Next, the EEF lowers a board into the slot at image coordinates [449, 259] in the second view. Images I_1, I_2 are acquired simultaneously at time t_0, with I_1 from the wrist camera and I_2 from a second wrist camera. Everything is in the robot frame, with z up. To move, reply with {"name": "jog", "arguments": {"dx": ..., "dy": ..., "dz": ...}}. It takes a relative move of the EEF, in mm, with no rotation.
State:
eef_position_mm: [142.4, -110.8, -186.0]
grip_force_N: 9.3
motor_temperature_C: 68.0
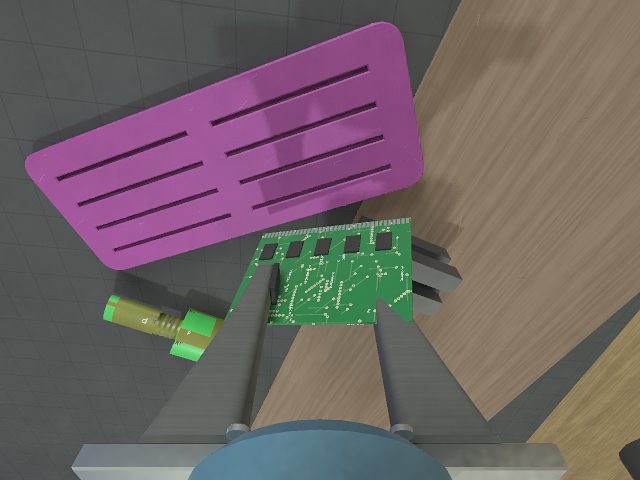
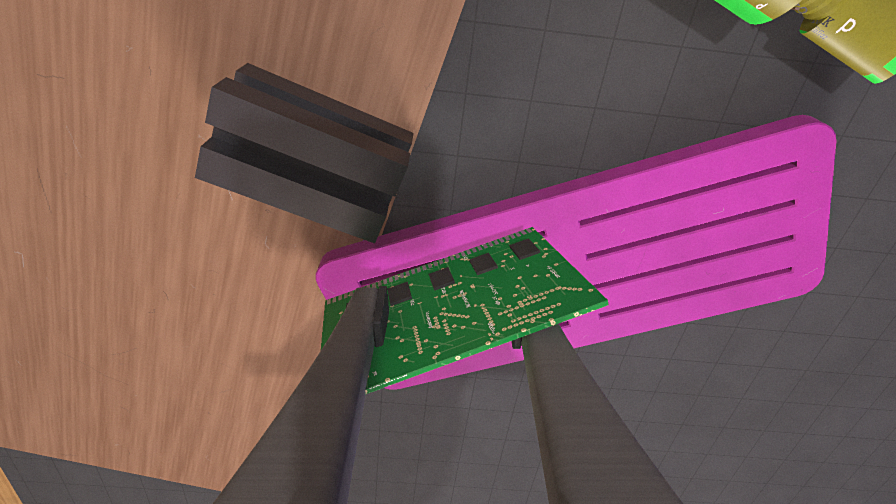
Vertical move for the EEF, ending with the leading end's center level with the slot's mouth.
{"name": "jog", "arguments": {"dx": 0.0, "dy": 0.0, "dz": -20.3}}
